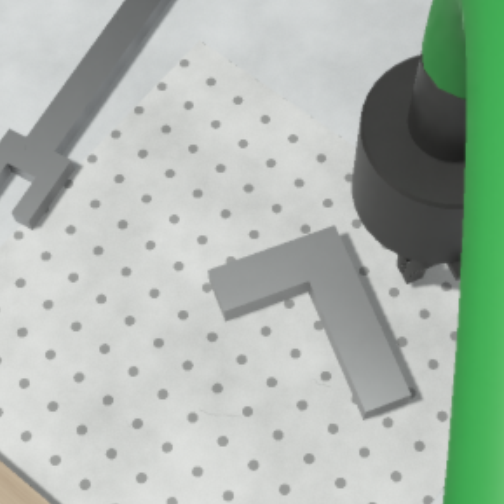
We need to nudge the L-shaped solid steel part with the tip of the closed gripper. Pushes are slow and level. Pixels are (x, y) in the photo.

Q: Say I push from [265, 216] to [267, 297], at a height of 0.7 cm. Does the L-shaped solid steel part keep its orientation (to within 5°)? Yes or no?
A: No
